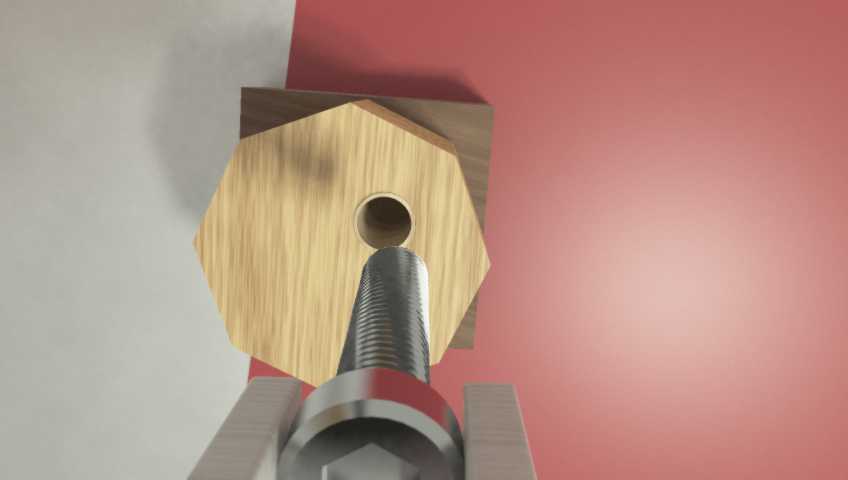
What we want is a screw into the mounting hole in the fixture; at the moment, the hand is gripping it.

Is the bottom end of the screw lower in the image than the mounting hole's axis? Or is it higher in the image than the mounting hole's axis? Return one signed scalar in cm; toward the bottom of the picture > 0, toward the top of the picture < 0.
0.39
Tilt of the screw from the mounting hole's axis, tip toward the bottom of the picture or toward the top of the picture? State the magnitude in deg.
Up, 4 deg
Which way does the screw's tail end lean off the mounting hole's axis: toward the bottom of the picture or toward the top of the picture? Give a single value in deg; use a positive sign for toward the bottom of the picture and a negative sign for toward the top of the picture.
4
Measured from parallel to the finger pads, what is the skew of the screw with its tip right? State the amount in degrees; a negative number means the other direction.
-1
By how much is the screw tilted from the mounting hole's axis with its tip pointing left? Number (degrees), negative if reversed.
1
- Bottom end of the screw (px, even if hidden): (394, 276)
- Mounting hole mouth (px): (384, 223)
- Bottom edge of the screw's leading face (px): (394, 305)
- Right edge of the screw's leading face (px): (424, 276)
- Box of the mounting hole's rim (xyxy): [357, 196, 411, 250]
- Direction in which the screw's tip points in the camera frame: [0.00, -0.26, 0.97]
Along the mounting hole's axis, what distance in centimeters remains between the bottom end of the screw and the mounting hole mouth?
Unclear when looking along the axis: roughly 6.90 to 10.20 cm. A look from the side would settle it.
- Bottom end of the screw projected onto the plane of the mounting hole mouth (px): (405, 233)
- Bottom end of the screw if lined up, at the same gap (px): (367, 263)
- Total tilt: 4 deg
